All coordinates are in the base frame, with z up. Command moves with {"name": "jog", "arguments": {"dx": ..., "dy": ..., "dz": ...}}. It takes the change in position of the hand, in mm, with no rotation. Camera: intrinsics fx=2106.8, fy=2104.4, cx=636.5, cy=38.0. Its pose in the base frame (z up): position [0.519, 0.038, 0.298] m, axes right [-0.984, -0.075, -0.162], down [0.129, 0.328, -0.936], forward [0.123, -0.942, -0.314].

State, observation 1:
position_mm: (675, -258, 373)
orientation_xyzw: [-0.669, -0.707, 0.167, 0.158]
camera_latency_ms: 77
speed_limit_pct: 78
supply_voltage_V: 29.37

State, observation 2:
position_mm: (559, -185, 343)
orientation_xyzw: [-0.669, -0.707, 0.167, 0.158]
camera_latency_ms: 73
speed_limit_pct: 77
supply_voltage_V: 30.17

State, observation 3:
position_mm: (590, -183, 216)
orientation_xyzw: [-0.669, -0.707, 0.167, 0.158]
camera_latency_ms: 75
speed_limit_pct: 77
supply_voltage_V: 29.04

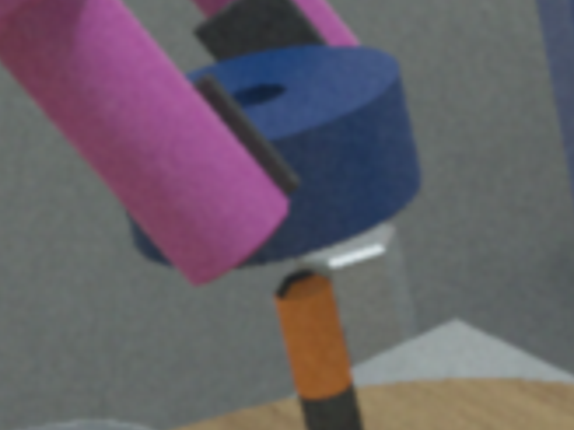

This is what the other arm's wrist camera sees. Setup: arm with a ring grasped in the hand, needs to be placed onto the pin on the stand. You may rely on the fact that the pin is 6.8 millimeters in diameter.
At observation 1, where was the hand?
(675, -258, 373)
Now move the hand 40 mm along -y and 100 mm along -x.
{"name": "jog", "arguments": {"dx": -100, "dy": -40, "dz": 0}}
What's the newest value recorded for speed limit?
77%
